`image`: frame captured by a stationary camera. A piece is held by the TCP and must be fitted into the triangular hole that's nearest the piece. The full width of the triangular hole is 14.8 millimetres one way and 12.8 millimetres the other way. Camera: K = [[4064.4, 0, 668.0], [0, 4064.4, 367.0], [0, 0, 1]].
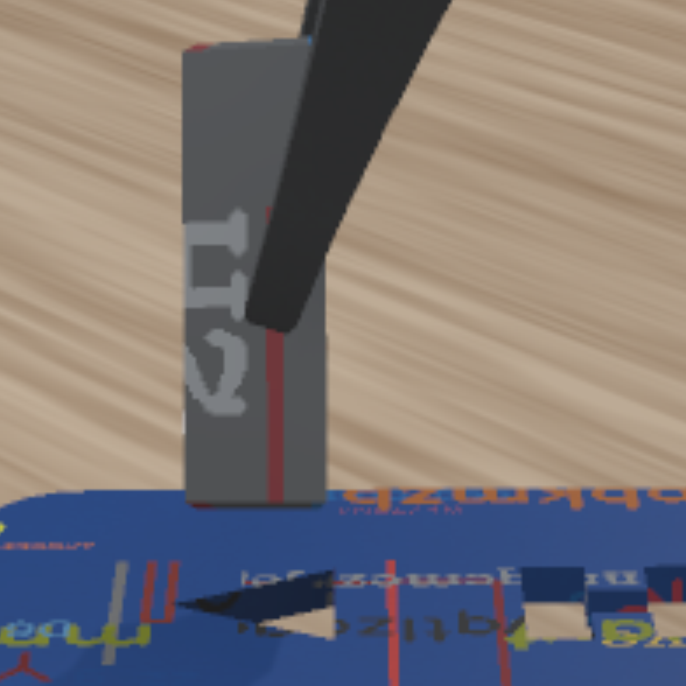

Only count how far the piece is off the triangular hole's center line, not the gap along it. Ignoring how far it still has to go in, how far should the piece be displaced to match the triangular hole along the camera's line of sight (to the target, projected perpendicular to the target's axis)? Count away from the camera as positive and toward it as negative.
-4 mm

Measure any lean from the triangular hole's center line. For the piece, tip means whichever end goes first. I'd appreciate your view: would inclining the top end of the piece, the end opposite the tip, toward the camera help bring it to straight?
Yes

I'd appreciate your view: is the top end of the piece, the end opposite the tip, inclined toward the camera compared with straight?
No
